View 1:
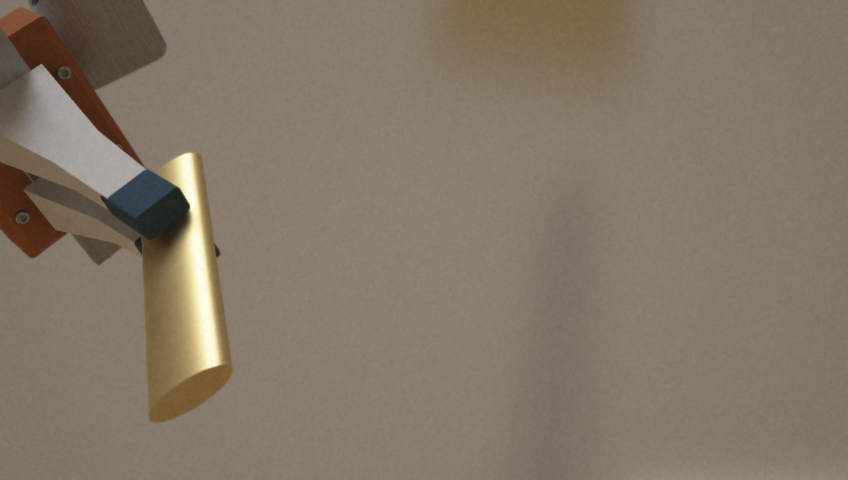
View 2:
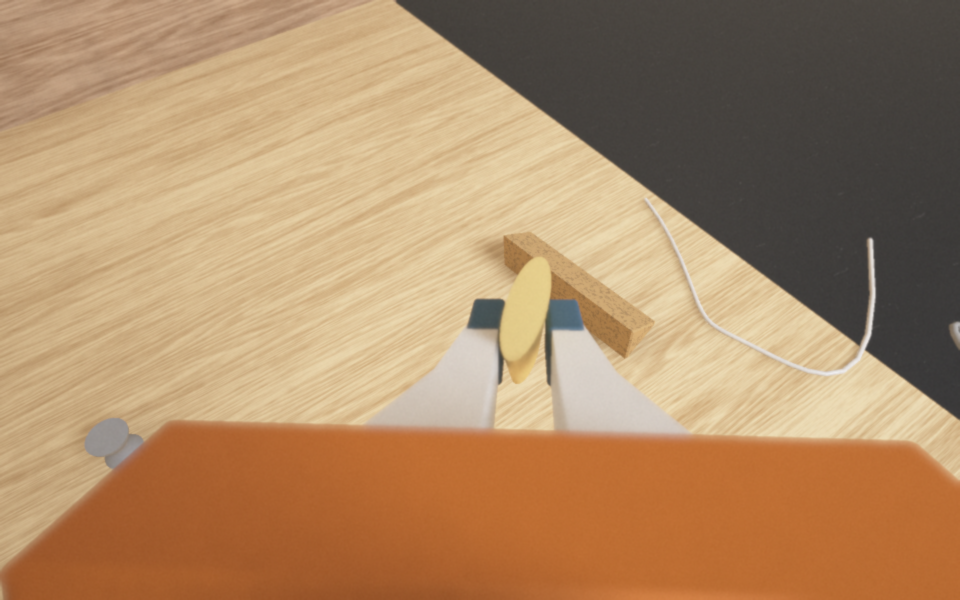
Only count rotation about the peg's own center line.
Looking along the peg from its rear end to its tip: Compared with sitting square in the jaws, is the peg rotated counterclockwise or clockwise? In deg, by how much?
Clockwise, 16 deg
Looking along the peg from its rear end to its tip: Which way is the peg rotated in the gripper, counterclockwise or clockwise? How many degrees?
Clockwise, 16 deg
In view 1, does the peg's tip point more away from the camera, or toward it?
Toward
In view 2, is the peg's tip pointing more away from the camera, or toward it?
Away
